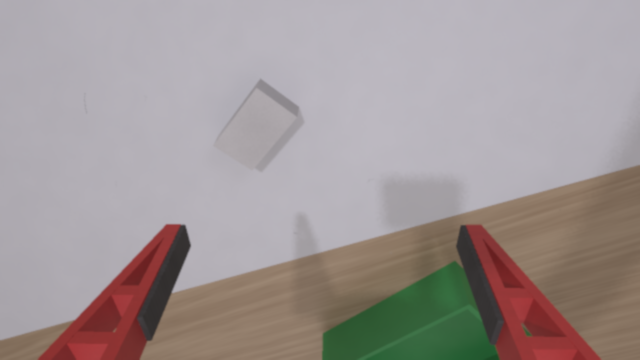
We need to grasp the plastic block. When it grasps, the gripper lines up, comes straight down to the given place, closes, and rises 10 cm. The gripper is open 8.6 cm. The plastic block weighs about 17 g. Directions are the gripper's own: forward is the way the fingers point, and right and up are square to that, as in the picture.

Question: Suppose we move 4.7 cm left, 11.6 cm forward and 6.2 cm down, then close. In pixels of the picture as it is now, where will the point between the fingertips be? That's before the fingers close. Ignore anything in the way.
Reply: [255, 185]

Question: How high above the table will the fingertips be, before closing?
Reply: 1.2 cm

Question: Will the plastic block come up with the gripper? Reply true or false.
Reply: false
